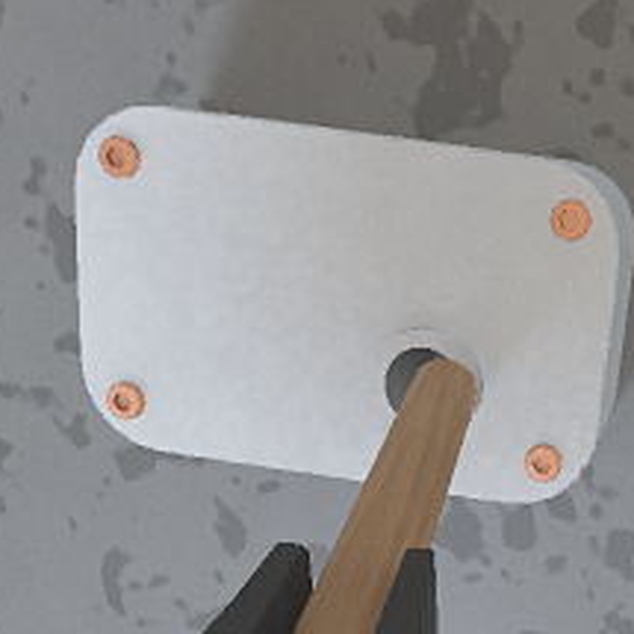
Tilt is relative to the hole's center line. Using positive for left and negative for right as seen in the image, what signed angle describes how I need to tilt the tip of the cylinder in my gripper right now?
-4.7°

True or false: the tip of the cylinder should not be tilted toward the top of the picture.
True

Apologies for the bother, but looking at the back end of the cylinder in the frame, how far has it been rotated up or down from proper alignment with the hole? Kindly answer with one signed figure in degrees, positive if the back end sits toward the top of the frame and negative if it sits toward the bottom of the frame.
-8.9°

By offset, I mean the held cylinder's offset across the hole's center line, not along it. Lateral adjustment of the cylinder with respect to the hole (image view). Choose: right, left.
Left

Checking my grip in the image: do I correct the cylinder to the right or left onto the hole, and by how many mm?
Left, 3 mm
